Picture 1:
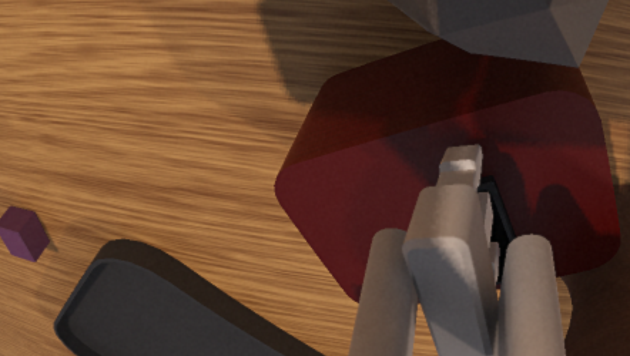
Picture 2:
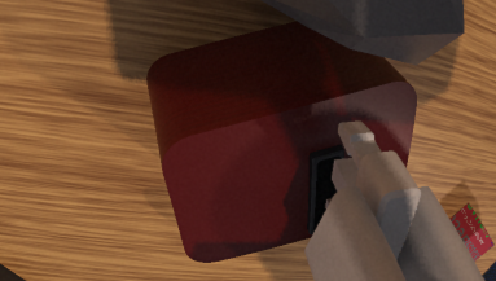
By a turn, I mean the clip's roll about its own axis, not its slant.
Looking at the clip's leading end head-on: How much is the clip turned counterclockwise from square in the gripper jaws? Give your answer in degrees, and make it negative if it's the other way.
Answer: -13
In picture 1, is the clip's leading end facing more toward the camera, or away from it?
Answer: Away
